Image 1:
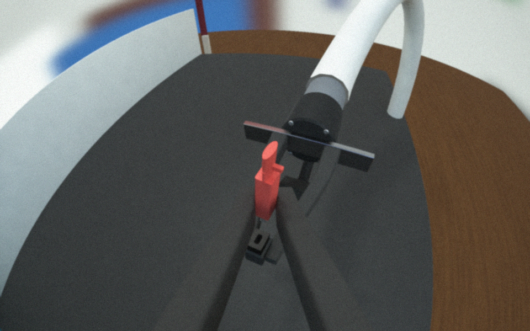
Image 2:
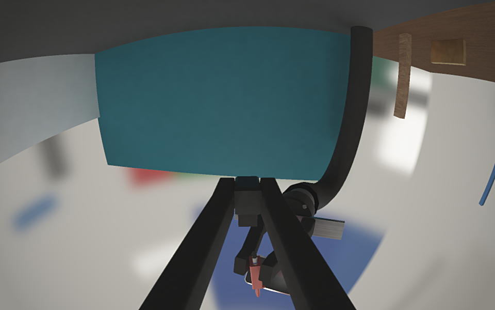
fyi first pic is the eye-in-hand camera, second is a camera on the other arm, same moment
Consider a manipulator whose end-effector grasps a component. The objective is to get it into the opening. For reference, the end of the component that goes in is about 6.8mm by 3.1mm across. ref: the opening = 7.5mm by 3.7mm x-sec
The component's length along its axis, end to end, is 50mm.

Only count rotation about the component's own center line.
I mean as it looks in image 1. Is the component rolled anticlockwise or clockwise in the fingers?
clockwise
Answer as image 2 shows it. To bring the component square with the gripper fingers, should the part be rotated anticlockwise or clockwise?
clockwise
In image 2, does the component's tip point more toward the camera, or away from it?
toward
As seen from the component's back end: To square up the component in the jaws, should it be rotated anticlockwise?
yes
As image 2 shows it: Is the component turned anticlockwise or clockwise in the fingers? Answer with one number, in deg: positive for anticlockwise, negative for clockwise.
26
